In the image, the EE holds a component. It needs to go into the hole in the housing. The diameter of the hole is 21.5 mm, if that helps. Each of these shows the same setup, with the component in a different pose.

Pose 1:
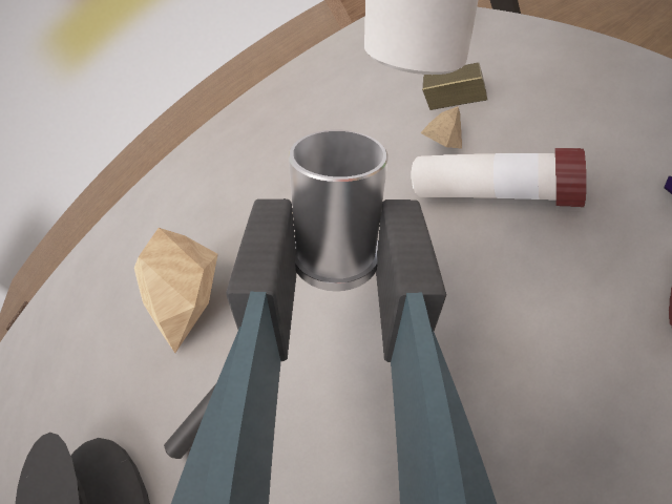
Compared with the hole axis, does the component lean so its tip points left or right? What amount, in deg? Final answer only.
Right, 0.6°

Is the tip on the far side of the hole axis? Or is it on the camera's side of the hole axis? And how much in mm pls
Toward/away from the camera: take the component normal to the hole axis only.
Camera's side, 8.7 mm

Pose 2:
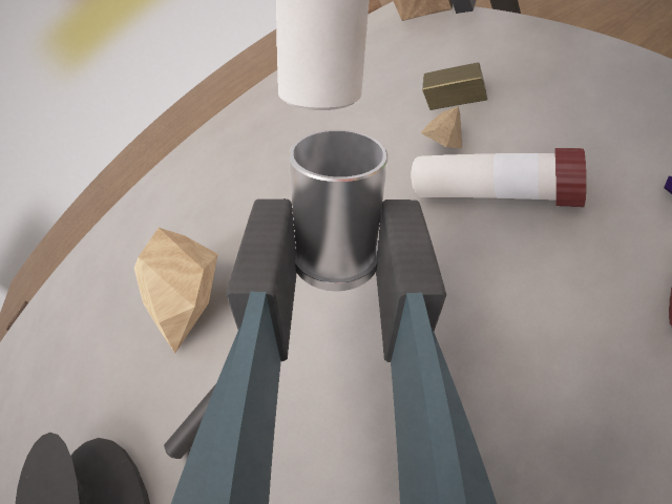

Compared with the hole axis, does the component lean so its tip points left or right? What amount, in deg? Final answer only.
Left, 1.6°

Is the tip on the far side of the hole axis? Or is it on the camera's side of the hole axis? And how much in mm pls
Far side, 1.9 mm

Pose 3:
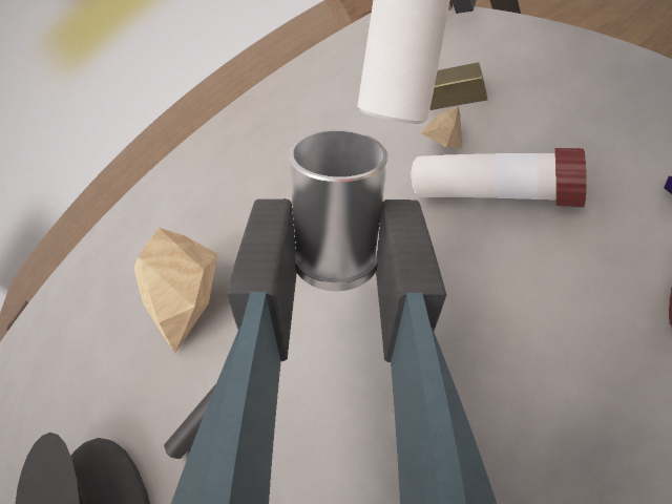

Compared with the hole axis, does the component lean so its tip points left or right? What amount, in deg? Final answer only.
Left, 4.9°

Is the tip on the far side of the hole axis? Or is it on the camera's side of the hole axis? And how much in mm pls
Far side, 12.2 mm

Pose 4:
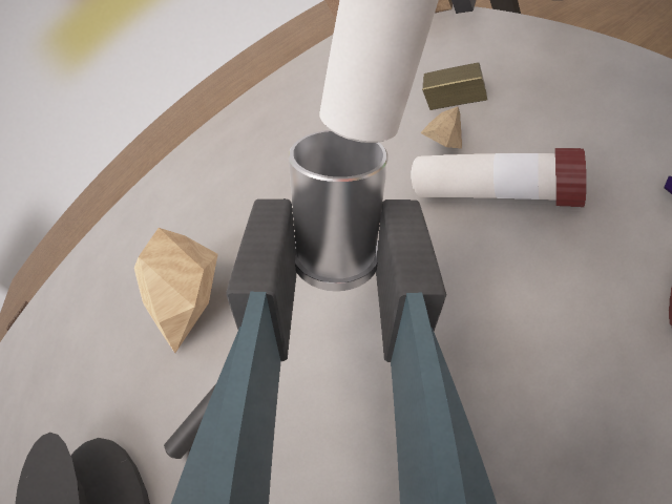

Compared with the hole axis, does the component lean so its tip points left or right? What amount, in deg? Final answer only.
Left, 8.9°

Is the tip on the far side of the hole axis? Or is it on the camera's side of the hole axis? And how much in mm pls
Far side, 1.4 mm

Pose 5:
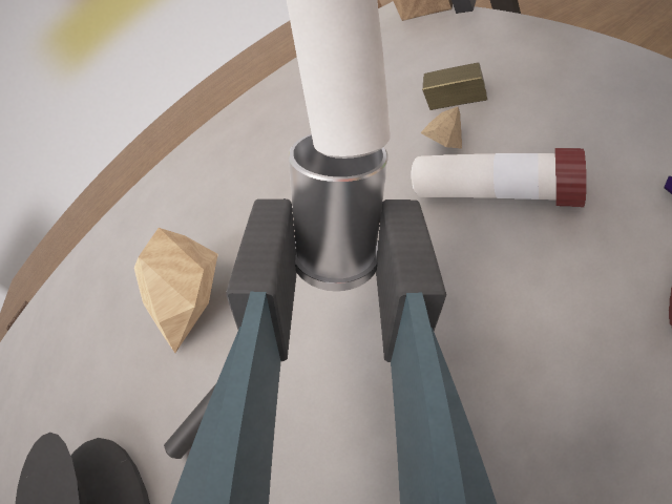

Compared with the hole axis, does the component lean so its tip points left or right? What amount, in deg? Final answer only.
Right, 8.9°

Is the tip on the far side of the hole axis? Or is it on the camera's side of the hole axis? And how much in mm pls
Far side, 1.8 mm

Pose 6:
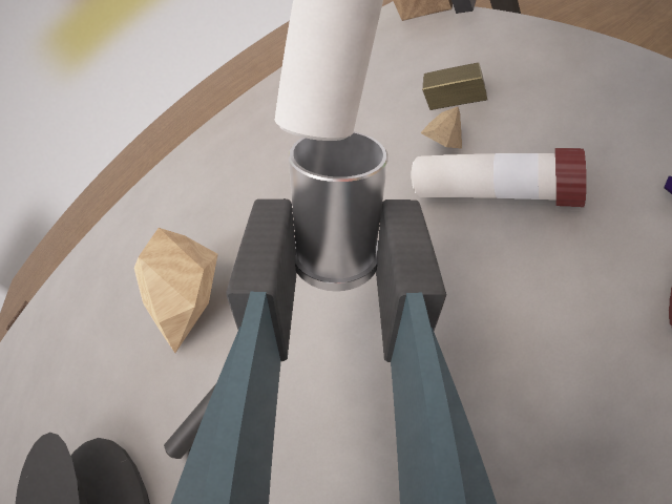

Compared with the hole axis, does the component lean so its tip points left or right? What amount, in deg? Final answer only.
Left, 10.2°

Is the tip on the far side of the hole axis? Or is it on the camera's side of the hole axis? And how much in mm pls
Far side, 1.0 mm

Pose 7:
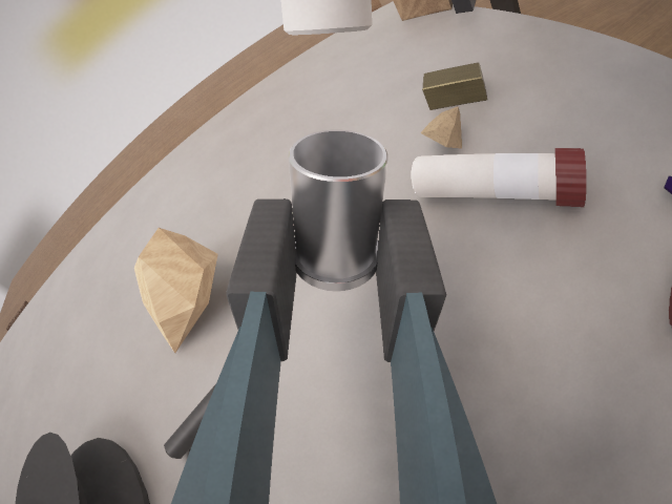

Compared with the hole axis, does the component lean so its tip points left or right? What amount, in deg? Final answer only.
Right, 4.2°

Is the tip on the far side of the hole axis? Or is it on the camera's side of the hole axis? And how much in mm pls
Far side, 3.8 mm
